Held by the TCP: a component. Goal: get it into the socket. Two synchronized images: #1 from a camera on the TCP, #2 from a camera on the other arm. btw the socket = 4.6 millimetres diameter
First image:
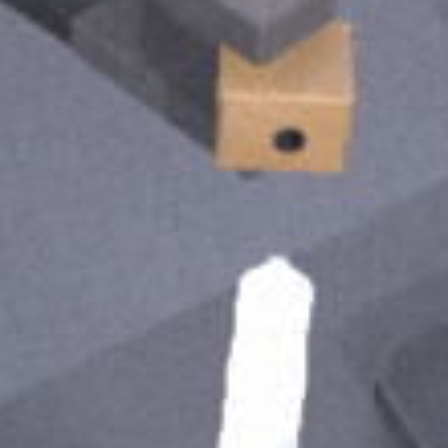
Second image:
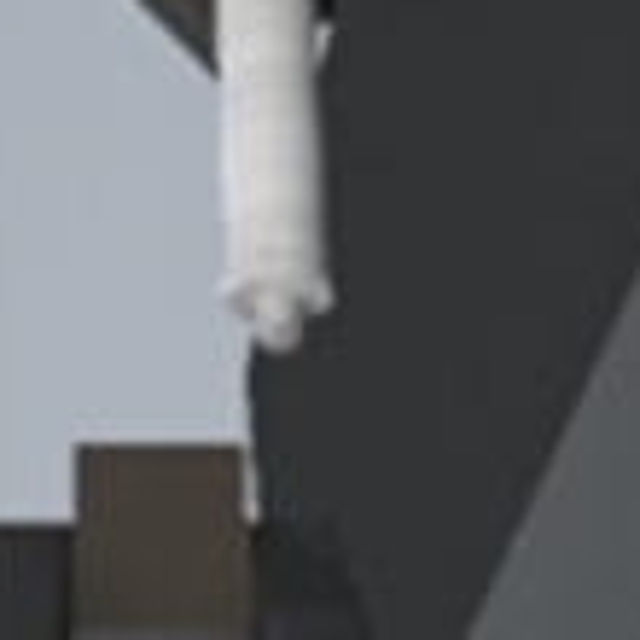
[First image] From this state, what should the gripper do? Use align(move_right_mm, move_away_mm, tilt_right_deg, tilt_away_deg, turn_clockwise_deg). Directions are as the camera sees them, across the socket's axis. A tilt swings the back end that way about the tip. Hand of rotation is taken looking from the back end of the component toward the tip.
align(1.8, -10.4, 5, 1, 0)
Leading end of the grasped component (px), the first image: (278, 265)
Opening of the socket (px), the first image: (289, 140)
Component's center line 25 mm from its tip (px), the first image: (262, 416)
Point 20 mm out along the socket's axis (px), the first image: (291, 251)
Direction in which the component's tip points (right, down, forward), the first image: [0.10, -0.80, 0.59]
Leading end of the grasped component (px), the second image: (280, 346)
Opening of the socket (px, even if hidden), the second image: (164, 487)
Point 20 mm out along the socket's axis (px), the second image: (161, 286)
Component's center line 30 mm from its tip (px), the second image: (268, 59)
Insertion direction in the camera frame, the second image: [0.00, 0.90, -0.45]
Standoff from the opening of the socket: 13.3 mm
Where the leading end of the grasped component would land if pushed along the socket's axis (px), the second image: (287, 483)
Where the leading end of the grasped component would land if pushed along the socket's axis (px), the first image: (277, 195)
